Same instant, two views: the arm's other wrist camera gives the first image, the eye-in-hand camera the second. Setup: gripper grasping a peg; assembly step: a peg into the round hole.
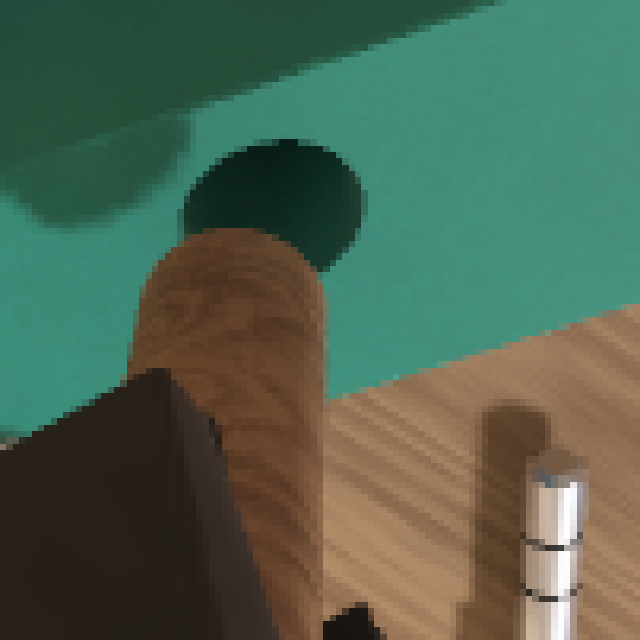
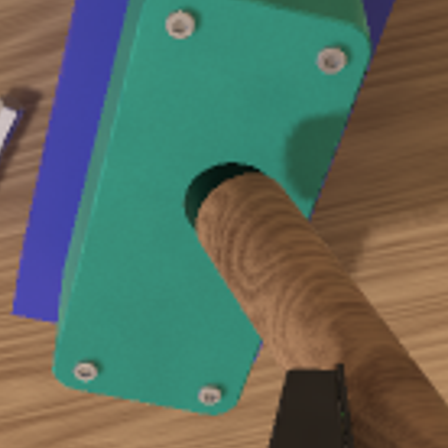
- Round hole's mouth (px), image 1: [271, 217]
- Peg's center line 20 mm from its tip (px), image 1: [220, 417]
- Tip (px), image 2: [242, 216]
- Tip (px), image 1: [231, 316]
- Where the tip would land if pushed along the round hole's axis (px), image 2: [239, 177]
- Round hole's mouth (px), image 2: [231, 203]
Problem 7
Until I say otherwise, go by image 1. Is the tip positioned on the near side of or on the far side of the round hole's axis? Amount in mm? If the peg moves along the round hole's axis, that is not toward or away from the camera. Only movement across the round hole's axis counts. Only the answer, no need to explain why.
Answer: Far side, 0.4 mm
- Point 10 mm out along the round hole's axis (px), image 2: [232, 242]
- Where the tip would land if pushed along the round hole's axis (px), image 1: [213, 237]
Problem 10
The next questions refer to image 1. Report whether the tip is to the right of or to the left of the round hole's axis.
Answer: Left
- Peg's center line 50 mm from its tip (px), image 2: [401, 444]
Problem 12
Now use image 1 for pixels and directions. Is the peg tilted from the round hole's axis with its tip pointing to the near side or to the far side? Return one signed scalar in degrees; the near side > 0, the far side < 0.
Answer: -18.9
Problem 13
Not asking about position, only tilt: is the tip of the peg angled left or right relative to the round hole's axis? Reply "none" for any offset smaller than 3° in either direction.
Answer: Right
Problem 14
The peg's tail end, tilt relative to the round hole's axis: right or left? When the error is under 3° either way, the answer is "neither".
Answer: Left
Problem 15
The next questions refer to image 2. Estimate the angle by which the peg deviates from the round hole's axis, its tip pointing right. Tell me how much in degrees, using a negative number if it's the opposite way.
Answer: -19.9
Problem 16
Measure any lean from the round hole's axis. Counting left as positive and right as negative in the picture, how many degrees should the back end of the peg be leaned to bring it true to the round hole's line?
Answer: 19.9°
